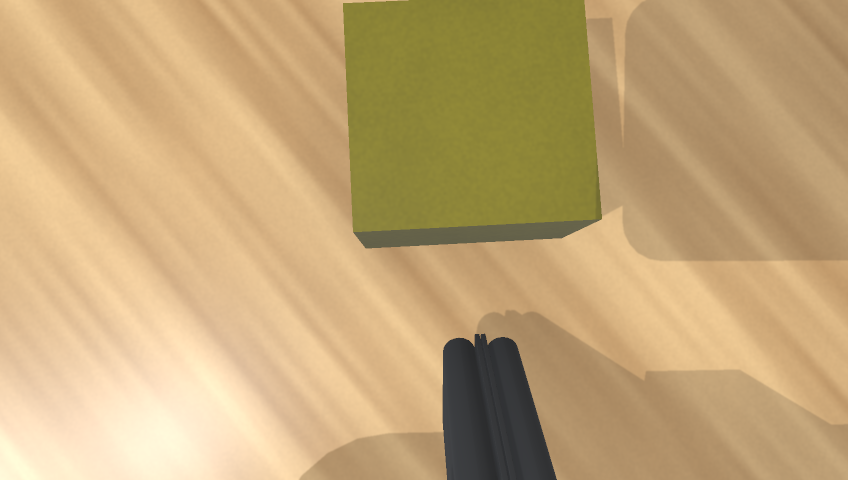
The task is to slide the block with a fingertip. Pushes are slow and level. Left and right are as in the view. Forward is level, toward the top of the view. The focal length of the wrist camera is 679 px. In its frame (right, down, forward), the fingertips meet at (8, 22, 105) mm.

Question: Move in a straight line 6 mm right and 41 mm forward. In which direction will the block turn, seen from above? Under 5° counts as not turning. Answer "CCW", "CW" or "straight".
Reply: CCW

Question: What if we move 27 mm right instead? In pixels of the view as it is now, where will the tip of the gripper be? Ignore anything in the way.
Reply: (652, 382)
